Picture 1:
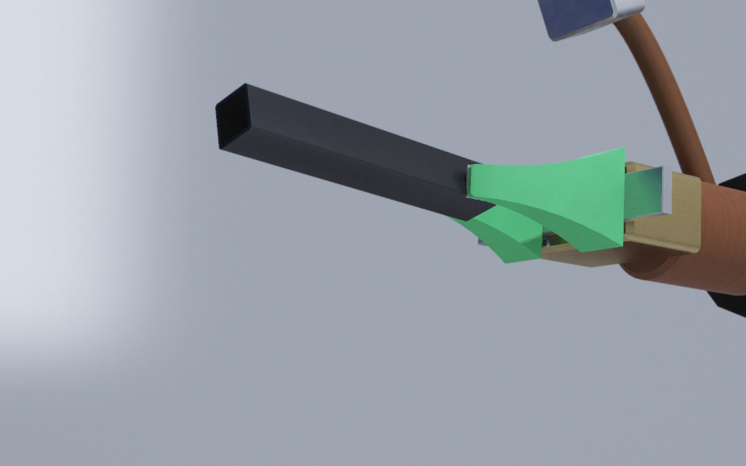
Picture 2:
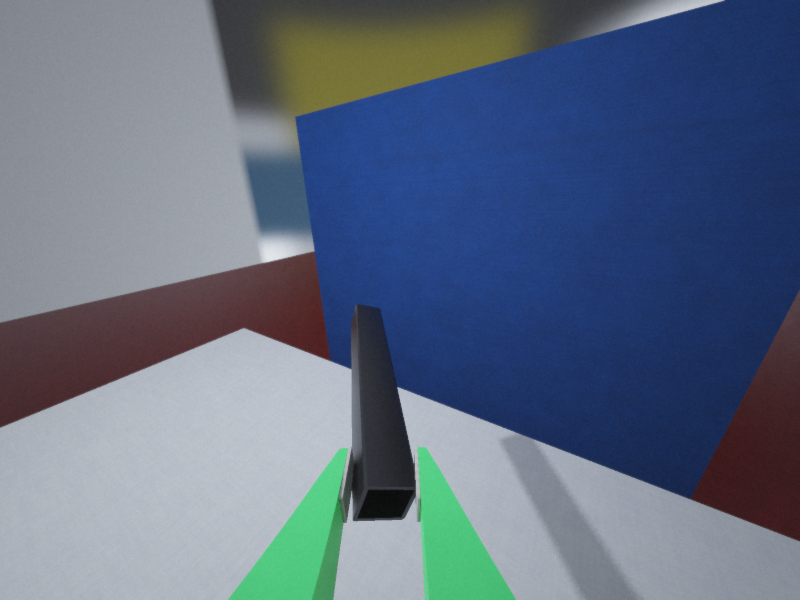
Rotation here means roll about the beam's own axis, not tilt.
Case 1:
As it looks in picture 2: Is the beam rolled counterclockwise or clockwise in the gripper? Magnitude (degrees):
Clockwise, 18.0°

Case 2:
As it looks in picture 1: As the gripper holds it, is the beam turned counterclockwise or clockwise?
Counterclockwise
